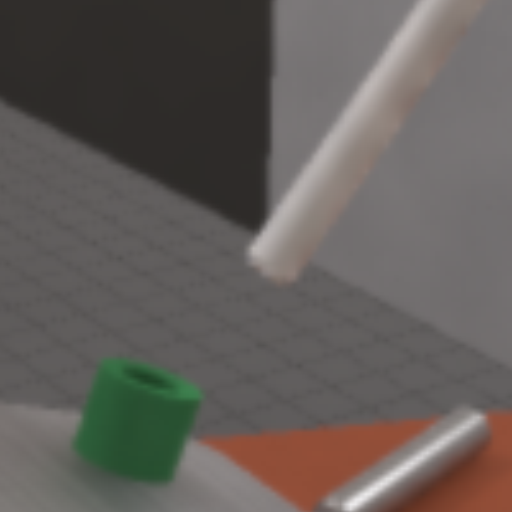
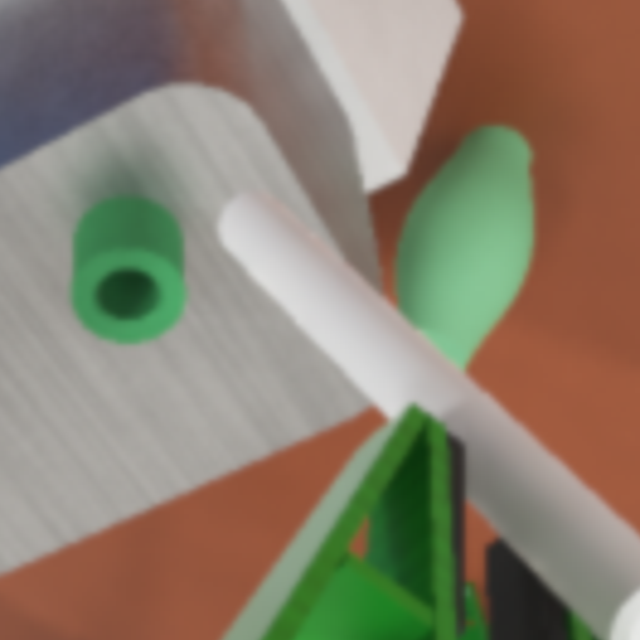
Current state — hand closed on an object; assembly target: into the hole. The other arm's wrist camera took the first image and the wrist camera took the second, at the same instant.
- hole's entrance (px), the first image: (151, 378)
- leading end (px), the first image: (265, 273)
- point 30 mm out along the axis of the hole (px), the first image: (239, 126)
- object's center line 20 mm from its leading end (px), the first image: (358, 137)
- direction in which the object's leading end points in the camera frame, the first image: [-0.57, 0.82, 0.04]
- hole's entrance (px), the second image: (128, 297)
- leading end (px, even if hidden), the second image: (248, 220)
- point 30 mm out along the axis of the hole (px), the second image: (130, 477)
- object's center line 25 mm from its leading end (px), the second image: (350, 321)
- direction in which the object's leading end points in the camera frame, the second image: [-0.32, -0.49, 0.81]
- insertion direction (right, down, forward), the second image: [-0.03, -0.68, 0.73]
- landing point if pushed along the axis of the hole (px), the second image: (241, 152)
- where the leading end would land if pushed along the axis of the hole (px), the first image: (231, 369)
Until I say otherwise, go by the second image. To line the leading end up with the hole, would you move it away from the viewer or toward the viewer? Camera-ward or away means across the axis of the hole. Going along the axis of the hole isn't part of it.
away
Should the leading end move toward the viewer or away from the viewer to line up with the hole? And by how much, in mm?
away, 17 mm
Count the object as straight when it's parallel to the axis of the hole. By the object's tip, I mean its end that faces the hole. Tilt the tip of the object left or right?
Right
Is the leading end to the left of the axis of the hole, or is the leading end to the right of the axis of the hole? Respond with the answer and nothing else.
right
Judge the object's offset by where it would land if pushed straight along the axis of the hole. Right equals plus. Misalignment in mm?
13 mm
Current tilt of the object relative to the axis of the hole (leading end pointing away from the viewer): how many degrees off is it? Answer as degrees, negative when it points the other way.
10
